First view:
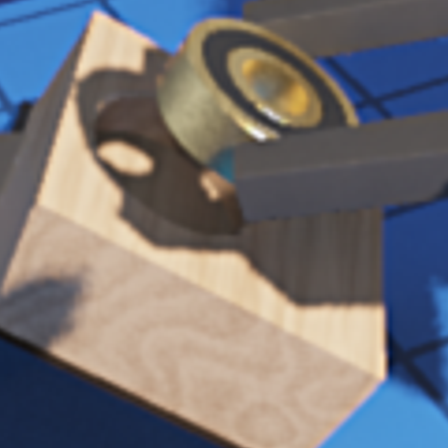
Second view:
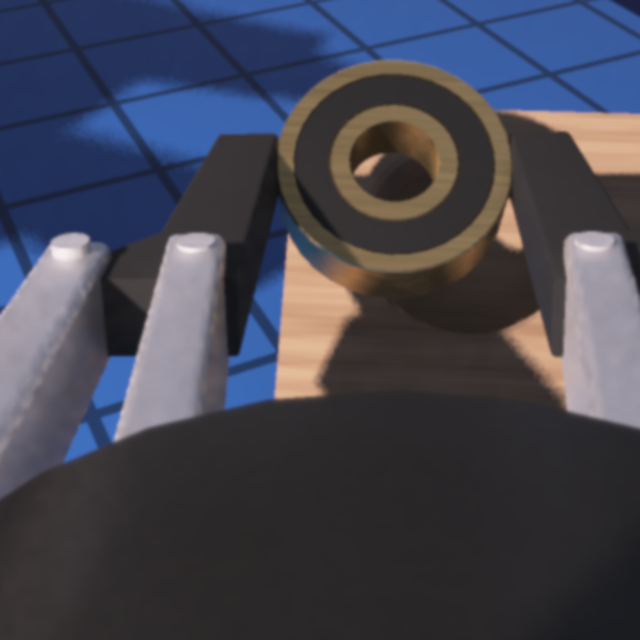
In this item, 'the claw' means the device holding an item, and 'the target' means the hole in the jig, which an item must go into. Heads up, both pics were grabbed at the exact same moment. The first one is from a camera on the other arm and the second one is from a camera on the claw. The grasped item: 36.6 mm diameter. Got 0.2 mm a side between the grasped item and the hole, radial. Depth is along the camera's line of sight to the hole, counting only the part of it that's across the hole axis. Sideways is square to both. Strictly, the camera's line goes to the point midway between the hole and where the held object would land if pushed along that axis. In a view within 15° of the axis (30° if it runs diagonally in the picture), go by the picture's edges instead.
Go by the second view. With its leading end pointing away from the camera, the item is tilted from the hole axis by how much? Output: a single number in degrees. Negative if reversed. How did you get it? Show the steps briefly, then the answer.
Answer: If it were straight, the item would be seen about 25° from end-on
It's seen about 25° from end-on
Its back end leans 25 - 25 = 0°
So: 0

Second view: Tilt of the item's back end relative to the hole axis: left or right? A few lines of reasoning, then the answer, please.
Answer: Leading end at (391, 191)
10 mm back along its center line: (394, 164)
If it were straight, that would be at (391, 164)
The difference has a component of 2.4 px right
At about 6.45 px/mm, that's 2.4 / 6.45 = 0.4 mm
Its back end leans asin(0.4 / 10) = 2° that way, so its leading end points left
So: right

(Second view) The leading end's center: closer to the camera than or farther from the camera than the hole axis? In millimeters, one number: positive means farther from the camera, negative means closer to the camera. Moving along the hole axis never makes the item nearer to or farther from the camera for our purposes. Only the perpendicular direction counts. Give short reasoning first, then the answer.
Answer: The second view: leading end at (391, 191), hole at (468, 232)
The first view: leading end at (243, 129), hole at (179, 160)
Let g be the gap along the axis, d the offset away from the second view's camera, and s the offset to the right in the second view
s ≈ -13.4 mm
In the second view it looks 4.8 mm out along the axis: 0.39 g + 0.92 d + 0.07 s = 4.8
In the first view it looks 11.4 mm out along the axis: 0.83 g - 0.13 d + 0.54 s = 11.4
Solving: g = 22.0 mm, d = -3.1 mm
So: -3.1
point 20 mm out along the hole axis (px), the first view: (231, 90)
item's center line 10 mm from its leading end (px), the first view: (272, 90)
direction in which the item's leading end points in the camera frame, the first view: [-0.50, 0.70, 0.51]
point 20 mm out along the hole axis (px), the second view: (474, 184)
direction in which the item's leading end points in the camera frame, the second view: [0.01, 0.46, 0.89]
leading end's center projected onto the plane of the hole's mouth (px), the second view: (392, 242)
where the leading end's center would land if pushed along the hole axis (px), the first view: (183, 207)
